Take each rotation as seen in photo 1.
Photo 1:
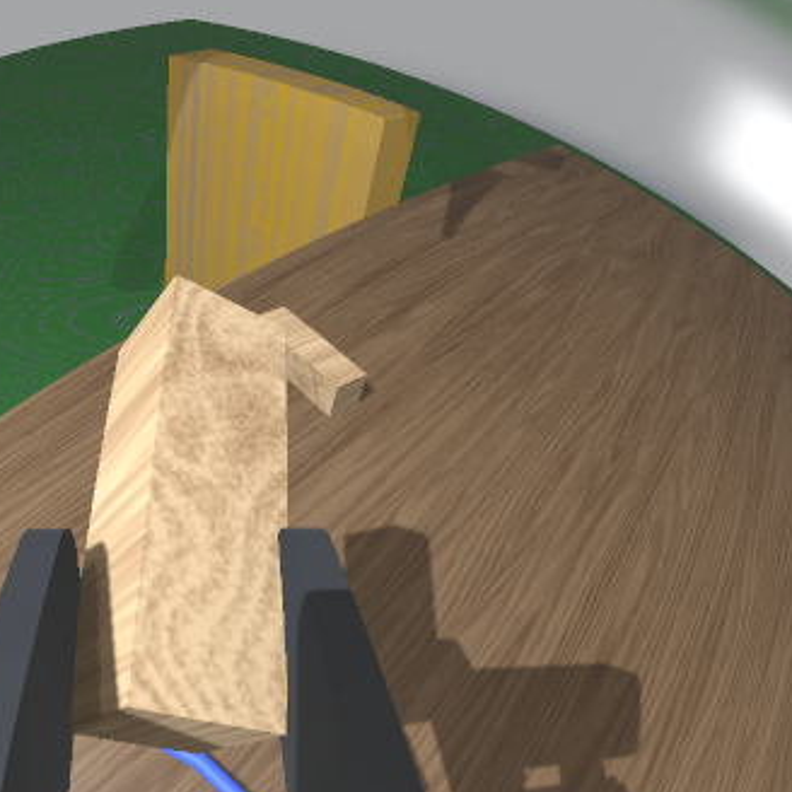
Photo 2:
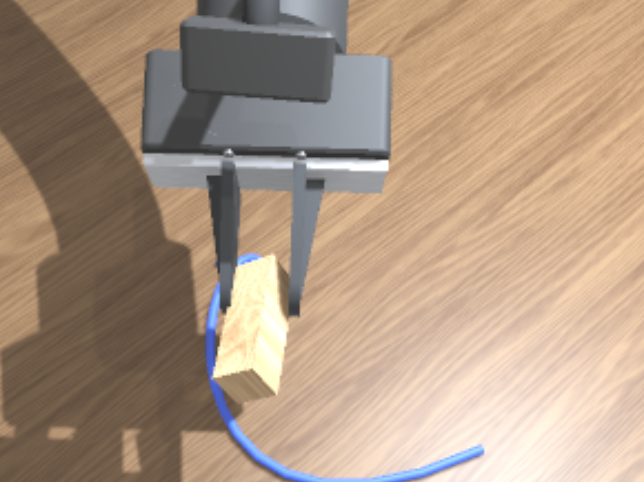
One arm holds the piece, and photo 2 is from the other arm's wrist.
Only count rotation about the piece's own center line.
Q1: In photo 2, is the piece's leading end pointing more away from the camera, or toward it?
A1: Toward
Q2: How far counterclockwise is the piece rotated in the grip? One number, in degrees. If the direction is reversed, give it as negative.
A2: -29
